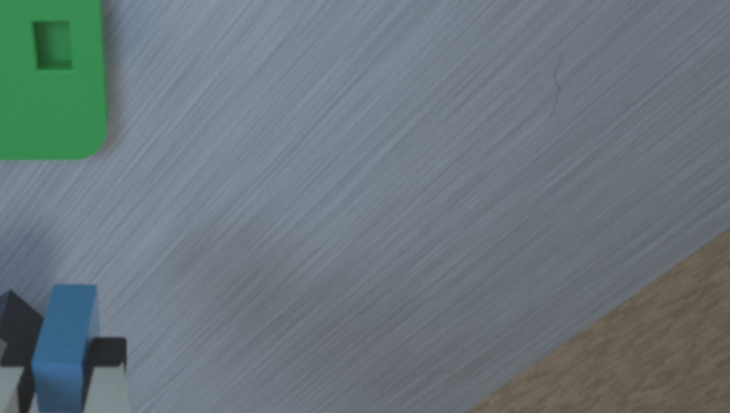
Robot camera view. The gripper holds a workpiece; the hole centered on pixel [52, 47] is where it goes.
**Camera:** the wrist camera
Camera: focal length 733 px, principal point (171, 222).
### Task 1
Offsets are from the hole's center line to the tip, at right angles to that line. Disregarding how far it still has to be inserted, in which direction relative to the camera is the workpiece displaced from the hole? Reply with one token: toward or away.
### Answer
away
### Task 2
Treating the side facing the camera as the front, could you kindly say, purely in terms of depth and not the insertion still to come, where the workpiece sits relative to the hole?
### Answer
Behind it
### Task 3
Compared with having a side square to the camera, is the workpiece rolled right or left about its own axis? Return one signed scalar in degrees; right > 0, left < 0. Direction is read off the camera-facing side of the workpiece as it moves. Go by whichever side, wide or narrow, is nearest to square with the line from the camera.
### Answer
-13.7
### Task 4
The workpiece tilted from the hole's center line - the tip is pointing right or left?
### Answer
right
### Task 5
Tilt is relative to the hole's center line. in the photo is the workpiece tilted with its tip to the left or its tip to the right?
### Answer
right
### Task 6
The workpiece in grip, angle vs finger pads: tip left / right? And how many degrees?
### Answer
2.0° right
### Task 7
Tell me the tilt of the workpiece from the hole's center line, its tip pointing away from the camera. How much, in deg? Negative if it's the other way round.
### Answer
+1.8
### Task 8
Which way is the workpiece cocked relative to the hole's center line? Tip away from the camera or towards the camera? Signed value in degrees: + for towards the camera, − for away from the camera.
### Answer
-1.8
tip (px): (77, 308)
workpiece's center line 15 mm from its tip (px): (68, 347)
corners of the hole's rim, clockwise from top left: (32, 22), (68, 22), (72, 70), (37, 70)
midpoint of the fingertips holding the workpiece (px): (68, 349)
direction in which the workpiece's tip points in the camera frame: [0.03, -0.53, 0.84]
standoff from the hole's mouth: 81.6 mm
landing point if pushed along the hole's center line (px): (102, 154)
